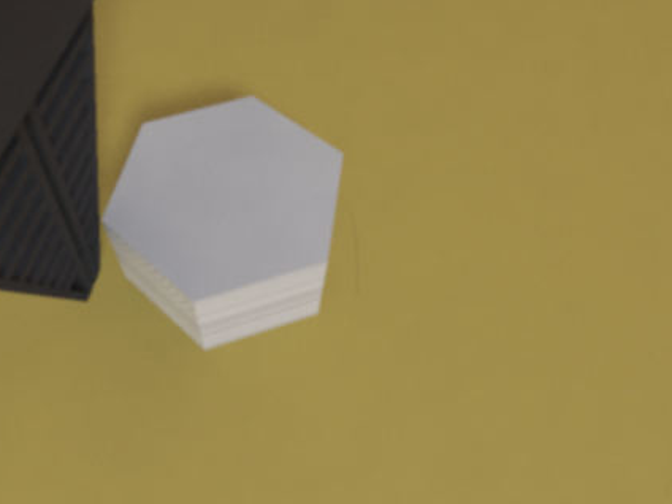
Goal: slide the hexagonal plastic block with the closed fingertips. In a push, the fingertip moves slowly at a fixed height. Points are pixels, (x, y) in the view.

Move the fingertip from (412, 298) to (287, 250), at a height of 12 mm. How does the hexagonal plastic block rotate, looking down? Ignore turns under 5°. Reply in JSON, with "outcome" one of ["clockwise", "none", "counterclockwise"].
{"outcome": "none"}
